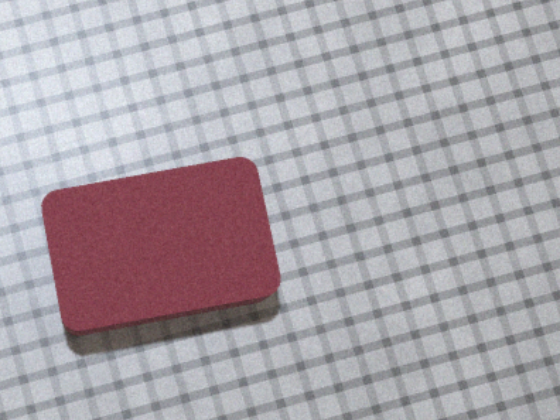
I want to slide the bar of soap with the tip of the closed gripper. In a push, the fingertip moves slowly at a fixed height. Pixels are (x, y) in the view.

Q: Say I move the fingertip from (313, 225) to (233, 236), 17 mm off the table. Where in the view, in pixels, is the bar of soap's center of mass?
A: (158, 247)

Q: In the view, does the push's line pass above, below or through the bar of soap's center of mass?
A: Through it

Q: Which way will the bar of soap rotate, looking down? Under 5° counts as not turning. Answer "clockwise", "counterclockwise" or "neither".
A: neither
